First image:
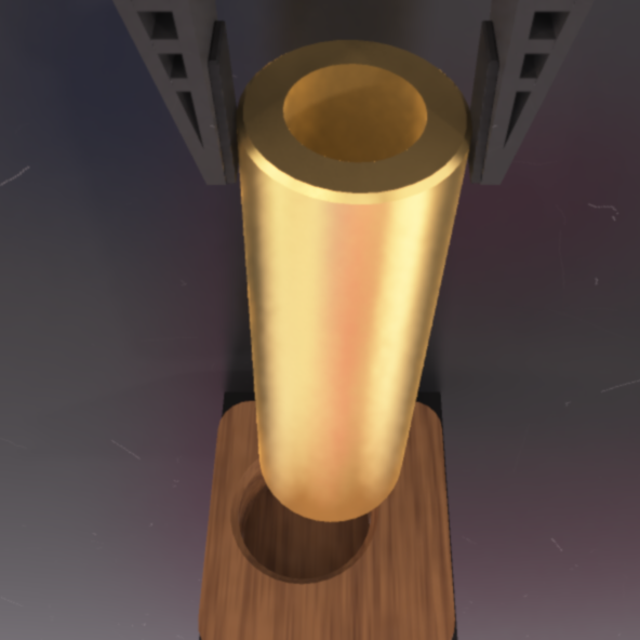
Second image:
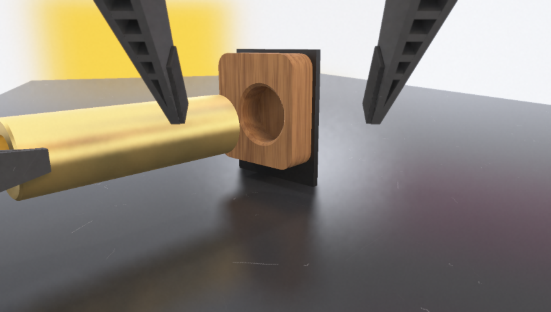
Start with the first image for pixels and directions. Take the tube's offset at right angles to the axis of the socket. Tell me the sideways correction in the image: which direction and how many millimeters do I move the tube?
Left, 8.1 mm
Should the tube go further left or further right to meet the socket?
left
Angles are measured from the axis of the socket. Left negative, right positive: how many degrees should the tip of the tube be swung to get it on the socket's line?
3°
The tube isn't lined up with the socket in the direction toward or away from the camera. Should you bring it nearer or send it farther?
Nearer
